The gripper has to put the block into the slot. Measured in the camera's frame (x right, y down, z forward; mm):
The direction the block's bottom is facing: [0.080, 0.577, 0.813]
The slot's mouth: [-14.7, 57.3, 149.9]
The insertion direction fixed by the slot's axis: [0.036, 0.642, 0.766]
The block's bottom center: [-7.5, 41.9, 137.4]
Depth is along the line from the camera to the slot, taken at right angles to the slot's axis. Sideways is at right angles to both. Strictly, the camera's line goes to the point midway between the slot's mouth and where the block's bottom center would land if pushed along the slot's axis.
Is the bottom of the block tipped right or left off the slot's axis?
Right
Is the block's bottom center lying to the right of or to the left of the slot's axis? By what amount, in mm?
Right, 8.7 mm
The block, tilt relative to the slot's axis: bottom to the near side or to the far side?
Far side
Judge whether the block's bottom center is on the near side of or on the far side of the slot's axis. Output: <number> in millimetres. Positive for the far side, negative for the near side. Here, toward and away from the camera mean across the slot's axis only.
1.3
